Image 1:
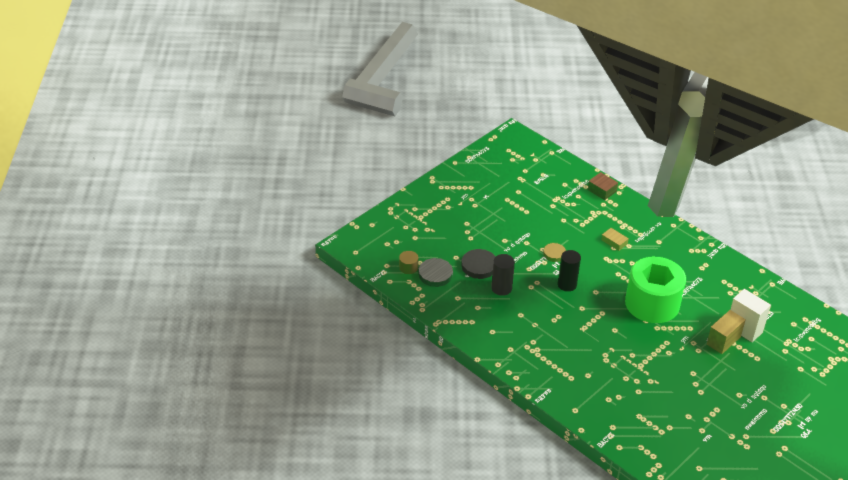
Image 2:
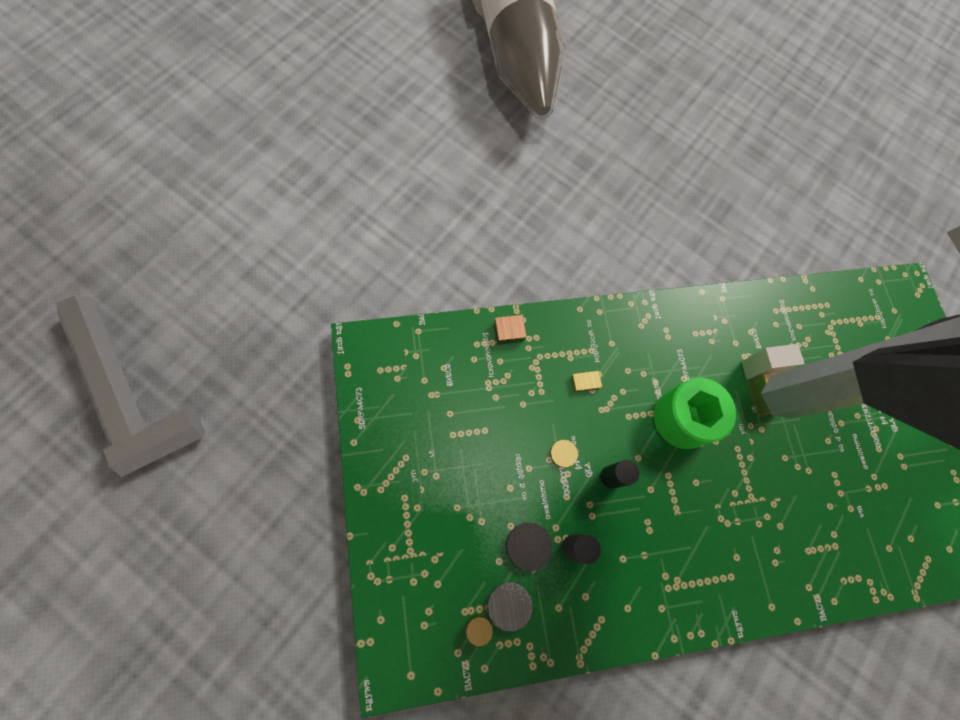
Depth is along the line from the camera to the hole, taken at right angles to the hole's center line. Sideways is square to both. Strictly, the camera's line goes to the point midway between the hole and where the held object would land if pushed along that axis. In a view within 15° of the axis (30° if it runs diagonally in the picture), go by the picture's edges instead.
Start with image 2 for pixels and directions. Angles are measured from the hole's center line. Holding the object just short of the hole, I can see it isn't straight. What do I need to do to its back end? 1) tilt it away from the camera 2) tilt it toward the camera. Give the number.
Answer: 2
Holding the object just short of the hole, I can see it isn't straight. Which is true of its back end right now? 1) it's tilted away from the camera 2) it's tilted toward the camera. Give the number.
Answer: 1
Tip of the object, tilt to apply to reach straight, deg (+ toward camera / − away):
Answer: -6°
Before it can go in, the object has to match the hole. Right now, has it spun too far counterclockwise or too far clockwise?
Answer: counterclockwise
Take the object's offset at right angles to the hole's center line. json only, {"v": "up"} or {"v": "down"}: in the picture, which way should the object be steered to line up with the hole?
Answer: {"v": "up"}
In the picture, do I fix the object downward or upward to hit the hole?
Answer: Fix it upward in the picture.
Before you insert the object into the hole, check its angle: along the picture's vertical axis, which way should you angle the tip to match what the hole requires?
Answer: Down
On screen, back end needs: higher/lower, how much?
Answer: Higher, 5°
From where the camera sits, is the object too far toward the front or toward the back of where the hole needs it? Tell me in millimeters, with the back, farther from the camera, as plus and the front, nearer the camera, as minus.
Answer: -1.1 mm
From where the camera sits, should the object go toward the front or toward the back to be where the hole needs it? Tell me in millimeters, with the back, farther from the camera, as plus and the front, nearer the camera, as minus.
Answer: +1.1 mm
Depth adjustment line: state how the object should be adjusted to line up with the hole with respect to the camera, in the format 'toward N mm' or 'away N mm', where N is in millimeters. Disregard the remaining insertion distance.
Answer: away 1.1 mm
